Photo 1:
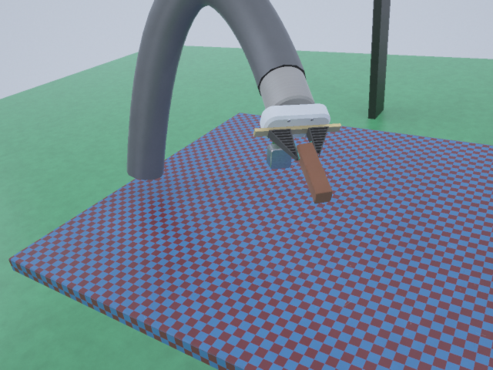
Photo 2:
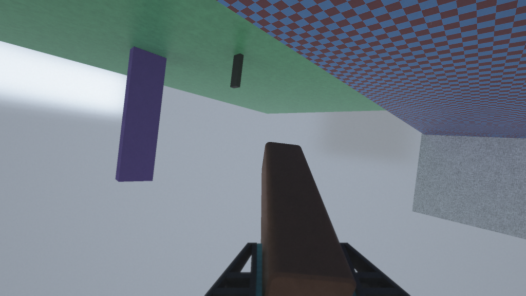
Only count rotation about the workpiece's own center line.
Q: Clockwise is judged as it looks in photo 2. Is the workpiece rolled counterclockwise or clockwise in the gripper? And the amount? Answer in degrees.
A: Clockwise, 7°
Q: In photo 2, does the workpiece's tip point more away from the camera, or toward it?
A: Away
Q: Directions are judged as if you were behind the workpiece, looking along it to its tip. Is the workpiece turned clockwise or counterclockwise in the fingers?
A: Clockwise
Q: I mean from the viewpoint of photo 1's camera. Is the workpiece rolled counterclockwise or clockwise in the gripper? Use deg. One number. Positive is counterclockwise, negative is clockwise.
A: 7
